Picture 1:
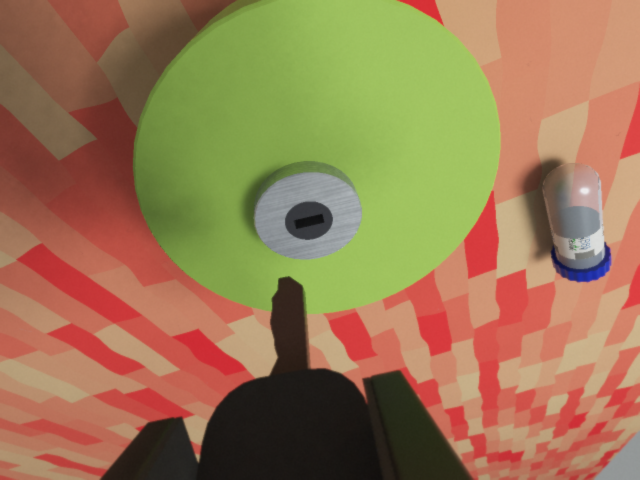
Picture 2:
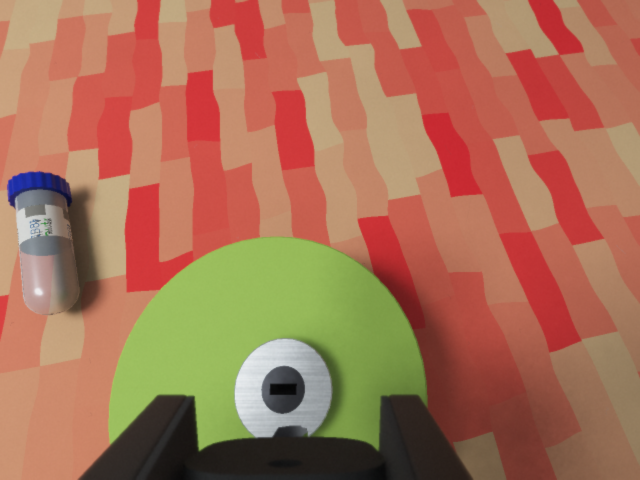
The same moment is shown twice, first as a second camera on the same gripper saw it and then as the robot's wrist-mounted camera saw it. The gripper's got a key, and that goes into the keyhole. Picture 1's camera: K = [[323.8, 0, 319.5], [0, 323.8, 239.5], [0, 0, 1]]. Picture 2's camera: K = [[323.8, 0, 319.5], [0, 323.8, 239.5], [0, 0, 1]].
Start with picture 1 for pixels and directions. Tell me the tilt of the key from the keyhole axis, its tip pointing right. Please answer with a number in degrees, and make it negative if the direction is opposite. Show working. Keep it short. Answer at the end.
Tip at [285, 280]
30 mm back along its center line: [288, 451]
If it were straight, that would be at [293, 447]
The difference has a component of 6.5 px left
At about 7.46 px/mm, that's 6.5 / 7.46 = 0.9 mm
Its back end leans asin(0.9 / 30) = 2° that way, so its tip points right
Answer: 2
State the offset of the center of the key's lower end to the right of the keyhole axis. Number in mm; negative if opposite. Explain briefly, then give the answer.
Tip at [285, 280], keyhole at [309, 221]
Gap along the axis ≈ 26.5 mm
Pushed straight in, it lands at [281, 206]
Its miss has a component of 25.7 px left
Scale that way ≈ 3.69 px/mm
Offset = 25.7 / 3.69 = 7.0 mm
Answer: -7.0
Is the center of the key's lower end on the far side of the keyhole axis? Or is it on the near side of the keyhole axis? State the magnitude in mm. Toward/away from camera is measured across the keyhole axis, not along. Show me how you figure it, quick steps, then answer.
Tip at [285, 280], keyhole at [309, 221]
Gap along the axis ≈ 26.5 mm
Pushed straight in, it lands at [281, 206]
Its miss has a component of 17.8 px to the near side
Scale that way ≈ 2.98 px/mm
Offset = 17.8 / 2.98 = 6.0 mm
Answer: 6.0 mm to the near side
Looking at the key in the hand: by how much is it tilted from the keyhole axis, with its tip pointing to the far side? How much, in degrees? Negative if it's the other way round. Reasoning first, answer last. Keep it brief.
If it were straight, the key would be seen about 48° from end-on
It's seen about 51° from end-on
Its back end leans 51 - 48 = 3° to the far side, so its tip points to the near side
Answer: -3
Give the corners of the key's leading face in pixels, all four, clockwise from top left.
[278, 278], [289, 275], [292, 283], [281, 285]
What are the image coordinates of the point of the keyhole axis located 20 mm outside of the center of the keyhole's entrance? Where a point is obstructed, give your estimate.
[317, 273]
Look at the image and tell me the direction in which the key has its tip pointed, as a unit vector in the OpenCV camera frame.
[-0.09, -0.69, 0.72]
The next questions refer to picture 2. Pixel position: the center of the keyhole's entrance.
[283, 389]
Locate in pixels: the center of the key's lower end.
[295, 431]
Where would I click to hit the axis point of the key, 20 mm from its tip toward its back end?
[291, 449]
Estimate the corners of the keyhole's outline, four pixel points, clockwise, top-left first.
[270, 383], [296, 383], [296, 394], [269, 394]
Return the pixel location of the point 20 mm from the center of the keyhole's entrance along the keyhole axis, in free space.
[274, 394]
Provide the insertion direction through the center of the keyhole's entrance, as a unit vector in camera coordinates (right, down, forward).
[0.00, 0.36, 0.93]
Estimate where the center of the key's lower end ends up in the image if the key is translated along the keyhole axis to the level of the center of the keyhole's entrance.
[302, 414]
